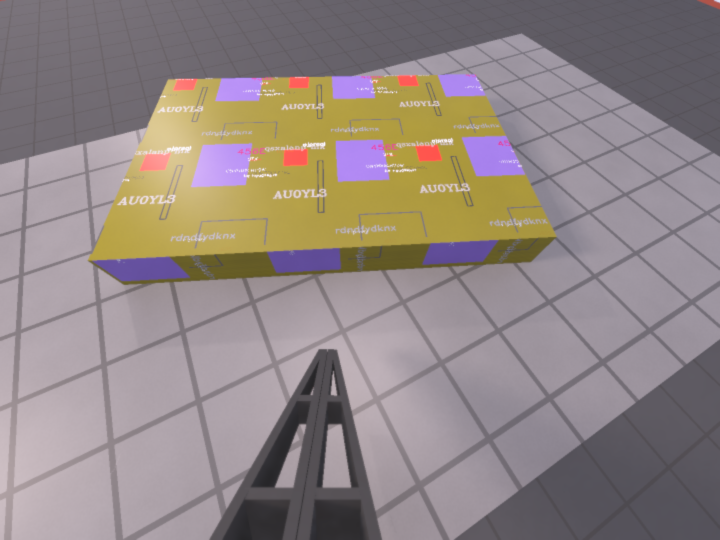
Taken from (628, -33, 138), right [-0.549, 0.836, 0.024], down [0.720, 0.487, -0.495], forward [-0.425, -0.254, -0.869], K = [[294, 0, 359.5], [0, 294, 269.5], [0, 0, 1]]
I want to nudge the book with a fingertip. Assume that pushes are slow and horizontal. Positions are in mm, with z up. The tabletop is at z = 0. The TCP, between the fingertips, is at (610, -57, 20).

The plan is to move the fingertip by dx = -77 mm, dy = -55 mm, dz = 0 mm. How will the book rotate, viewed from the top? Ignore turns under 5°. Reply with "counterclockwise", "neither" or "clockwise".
neither

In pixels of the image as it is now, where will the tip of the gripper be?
(330, 182)

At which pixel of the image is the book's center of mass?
(330, 161)

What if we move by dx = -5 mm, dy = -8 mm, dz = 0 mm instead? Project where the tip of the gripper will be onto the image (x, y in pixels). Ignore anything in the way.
(320, 332)
